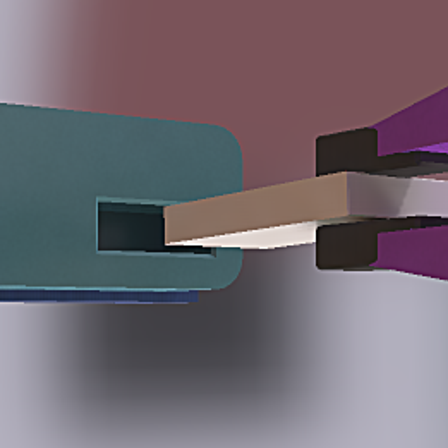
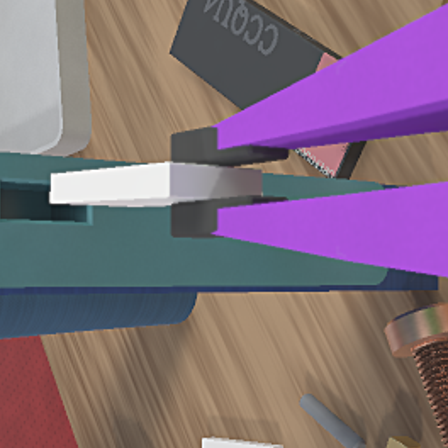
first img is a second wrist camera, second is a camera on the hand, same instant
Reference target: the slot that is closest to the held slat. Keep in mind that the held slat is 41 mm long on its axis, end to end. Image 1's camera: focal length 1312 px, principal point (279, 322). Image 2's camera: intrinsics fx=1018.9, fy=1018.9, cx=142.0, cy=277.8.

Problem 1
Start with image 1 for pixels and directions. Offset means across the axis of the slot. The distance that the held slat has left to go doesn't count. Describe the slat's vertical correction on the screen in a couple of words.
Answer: Move it up
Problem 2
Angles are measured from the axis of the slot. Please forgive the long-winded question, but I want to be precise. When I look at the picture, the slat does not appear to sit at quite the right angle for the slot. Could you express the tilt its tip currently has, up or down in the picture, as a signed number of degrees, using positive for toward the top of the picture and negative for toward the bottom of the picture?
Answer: -2°
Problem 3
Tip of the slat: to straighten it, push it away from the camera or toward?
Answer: Away
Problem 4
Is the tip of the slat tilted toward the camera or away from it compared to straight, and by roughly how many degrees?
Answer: Toward the camera, 4°
